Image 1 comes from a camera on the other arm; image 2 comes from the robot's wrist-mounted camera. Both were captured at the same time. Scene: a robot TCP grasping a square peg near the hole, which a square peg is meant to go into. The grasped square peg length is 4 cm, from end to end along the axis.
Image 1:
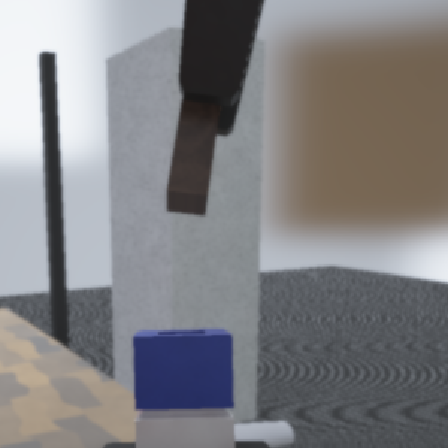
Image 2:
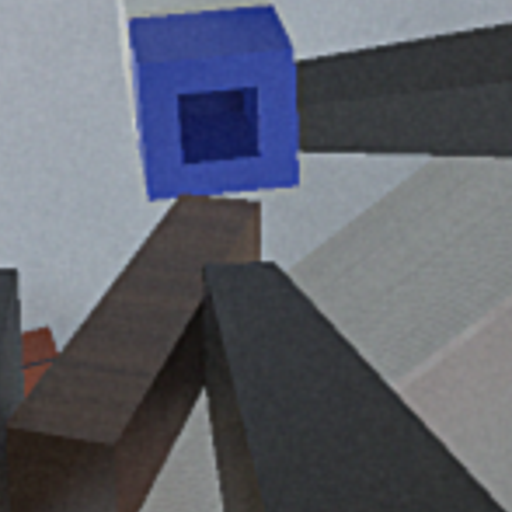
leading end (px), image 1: x=186, y=203
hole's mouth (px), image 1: x=181, y=332
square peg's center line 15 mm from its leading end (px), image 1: x=196, y=134
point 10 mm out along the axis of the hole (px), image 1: x=180, y=275
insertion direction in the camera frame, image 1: [0.03, 1.00, 0.03]
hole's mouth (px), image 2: x=219, y=126
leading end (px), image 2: x=221, y=235
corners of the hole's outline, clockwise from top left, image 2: x=178, y=95, x=257, y=87, x=260, y=157, x=183, y=165
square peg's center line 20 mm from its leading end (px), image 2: x=156, y=338
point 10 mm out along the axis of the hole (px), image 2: x=235, y=174
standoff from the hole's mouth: 23.0 mm
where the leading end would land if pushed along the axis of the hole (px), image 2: x=188, y=116
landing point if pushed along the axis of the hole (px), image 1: x=189, y=330
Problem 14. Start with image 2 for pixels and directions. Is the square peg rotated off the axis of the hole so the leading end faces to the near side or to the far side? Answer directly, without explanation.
far side
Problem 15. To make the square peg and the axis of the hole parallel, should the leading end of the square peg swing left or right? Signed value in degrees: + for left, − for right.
19
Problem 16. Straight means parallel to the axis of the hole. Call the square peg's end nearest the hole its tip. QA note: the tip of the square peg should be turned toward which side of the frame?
Left
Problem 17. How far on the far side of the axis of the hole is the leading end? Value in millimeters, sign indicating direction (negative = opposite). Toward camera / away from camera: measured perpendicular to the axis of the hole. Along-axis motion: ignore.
-2.1
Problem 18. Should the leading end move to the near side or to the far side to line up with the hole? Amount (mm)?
2.1 mm to the far side
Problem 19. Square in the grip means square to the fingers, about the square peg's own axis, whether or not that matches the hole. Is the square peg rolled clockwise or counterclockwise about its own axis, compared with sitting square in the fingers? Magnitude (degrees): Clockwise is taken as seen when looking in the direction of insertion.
0°
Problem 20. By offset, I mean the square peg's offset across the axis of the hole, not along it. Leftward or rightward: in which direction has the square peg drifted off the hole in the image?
Leftward
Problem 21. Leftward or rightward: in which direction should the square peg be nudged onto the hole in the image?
Rightward
